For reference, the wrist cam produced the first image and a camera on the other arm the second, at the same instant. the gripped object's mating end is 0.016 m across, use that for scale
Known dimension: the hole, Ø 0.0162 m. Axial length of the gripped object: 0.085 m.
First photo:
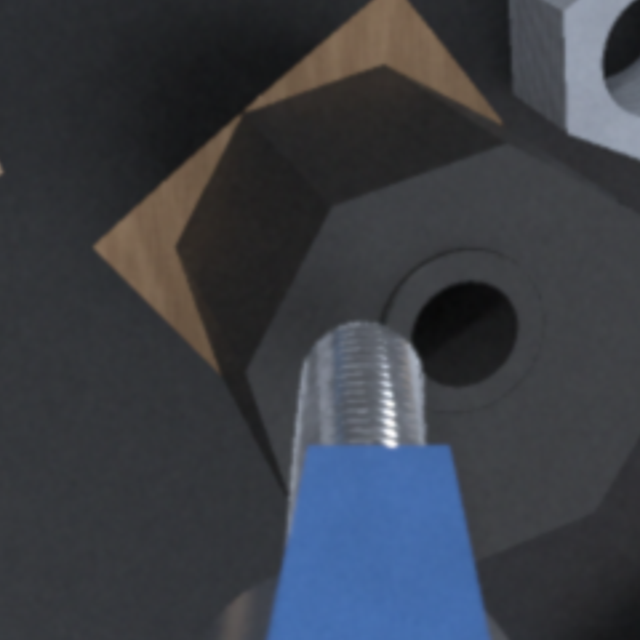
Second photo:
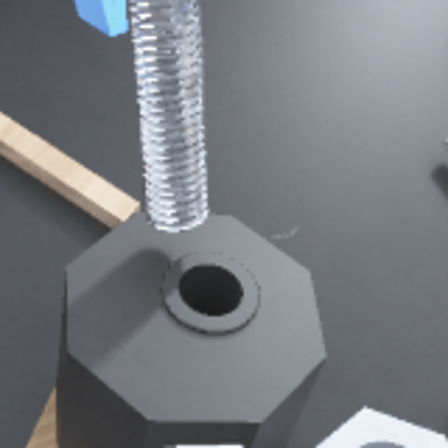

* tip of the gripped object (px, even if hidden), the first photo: (362, 374)
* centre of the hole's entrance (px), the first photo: (465, 334)
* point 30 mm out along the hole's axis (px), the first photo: (547, 421)
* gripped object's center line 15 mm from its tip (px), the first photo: (361, 423)
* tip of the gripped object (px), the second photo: (176, 215)
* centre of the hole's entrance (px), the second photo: (210, 289)
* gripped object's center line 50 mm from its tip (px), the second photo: (166, 32)
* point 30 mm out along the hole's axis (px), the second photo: (231, 211)
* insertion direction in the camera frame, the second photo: [-0.05, 0.62, 0.78]
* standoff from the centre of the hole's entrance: 9.9 mm
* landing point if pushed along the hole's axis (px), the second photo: (171, 239)
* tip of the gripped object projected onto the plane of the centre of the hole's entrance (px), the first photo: (342, 347)
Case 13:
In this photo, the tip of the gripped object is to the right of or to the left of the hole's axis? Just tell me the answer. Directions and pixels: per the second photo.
left
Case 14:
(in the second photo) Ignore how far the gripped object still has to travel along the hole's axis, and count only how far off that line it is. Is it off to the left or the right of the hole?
left
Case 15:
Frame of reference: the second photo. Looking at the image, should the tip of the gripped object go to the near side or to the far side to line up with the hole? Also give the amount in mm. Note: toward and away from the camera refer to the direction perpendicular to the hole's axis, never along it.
near side, 12.9 mm
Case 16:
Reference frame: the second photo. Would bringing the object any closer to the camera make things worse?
No
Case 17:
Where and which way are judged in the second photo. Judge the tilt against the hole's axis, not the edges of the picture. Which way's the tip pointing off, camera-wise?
Toward the camera.
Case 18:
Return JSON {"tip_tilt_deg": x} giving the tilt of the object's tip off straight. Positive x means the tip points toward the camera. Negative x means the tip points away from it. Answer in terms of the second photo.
{"tip_tilt_deg": 12}
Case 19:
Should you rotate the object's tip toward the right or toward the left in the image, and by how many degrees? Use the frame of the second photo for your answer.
Toward the left, 12°
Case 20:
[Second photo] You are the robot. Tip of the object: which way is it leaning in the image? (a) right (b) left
a
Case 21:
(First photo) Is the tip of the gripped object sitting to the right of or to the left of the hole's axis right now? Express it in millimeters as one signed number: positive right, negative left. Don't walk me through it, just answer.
-18.0
